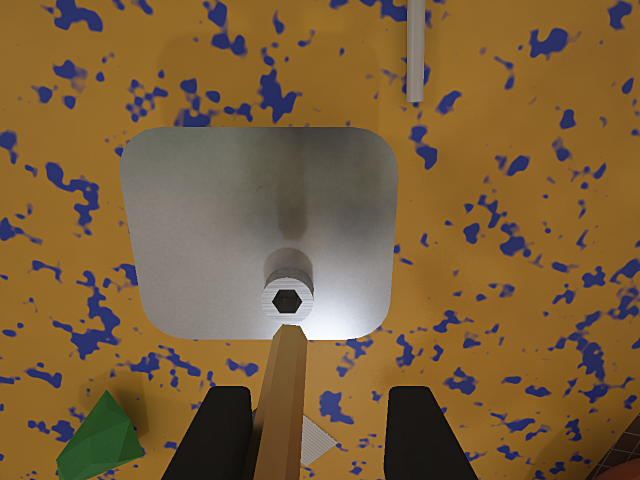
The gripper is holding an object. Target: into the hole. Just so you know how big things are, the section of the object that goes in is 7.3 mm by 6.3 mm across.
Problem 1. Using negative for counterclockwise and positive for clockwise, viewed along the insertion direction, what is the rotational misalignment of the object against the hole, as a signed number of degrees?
+5°
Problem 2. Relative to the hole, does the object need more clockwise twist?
No.
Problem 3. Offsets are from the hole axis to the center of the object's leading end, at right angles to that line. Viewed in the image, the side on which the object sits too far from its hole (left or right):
Right
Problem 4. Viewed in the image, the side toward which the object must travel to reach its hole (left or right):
Left
